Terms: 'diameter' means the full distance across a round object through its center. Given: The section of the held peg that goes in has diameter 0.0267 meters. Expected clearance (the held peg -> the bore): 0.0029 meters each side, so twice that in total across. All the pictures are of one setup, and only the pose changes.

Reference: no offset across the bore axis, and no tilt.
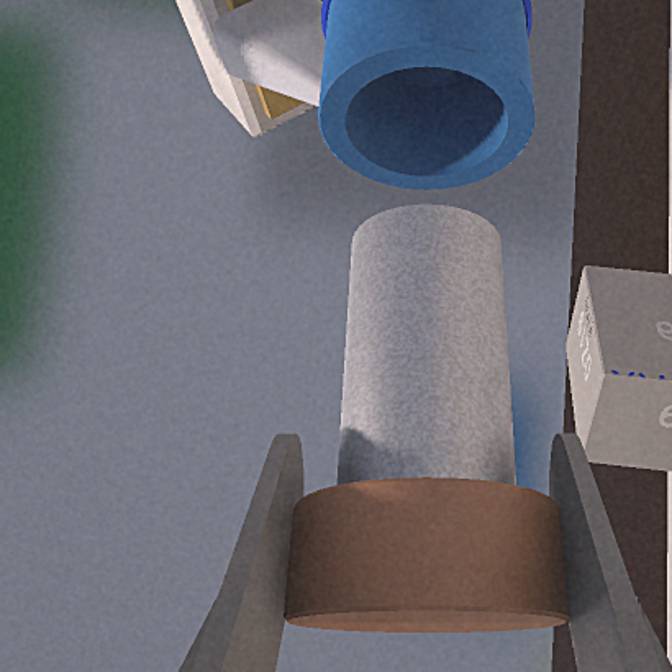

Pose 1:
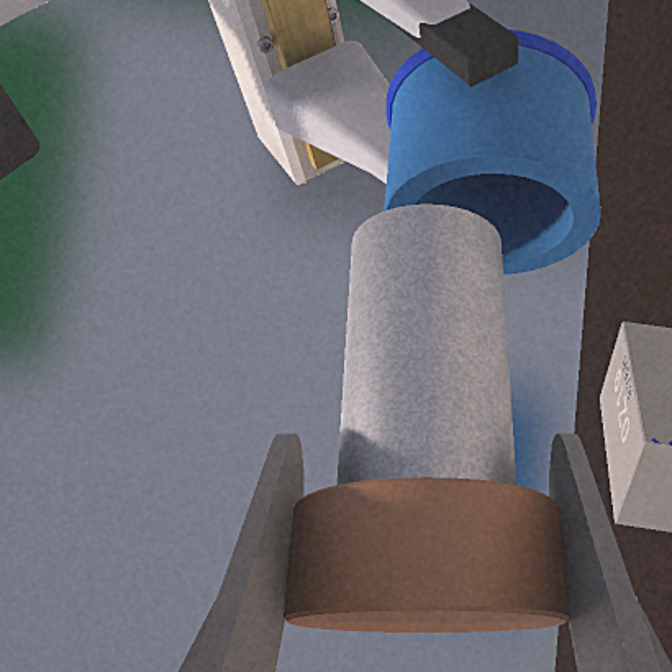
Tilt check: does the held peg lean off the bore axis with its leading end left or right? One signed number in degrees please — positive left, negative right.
+2
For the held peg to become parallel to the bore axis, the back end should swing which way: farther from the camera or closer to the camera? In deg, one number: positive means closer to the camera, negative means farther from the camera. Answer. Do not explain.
0
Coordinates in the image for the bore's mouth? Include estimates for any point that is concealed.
[490, 223]

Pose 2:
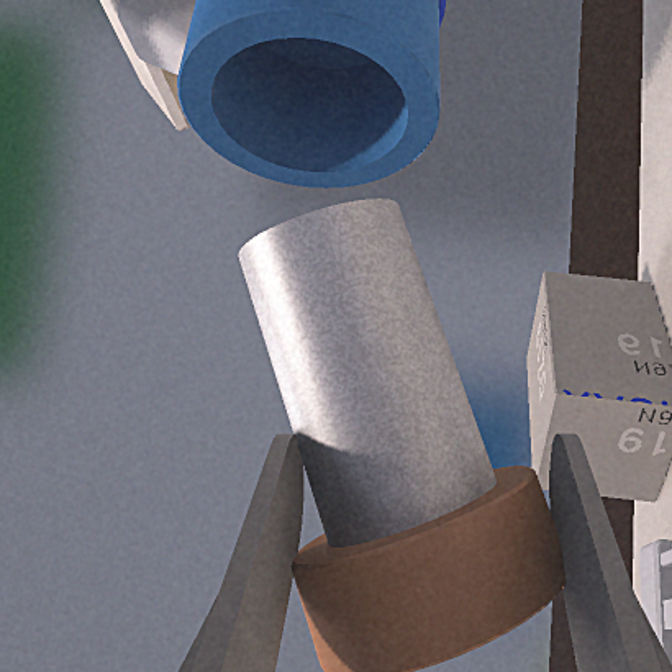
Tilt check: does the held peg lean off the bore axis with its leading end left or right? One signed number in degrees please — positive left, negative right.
+23
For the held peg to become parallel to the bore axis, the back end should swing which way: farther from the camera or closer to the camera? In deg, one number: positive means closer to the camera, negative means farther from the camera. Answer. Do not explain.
+17
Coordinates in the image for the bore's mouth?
[311, 112]
